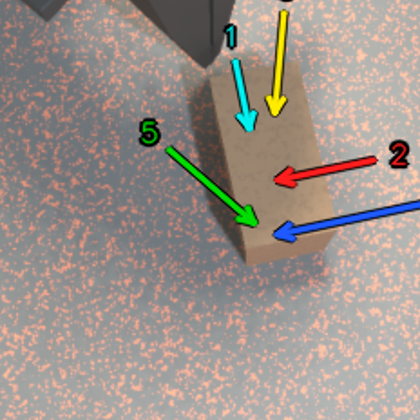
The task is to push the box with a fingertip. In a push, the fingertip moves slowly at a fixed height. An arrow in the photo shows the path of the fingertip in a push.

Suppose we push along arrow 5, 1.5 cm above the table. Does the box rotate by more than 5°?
Yes
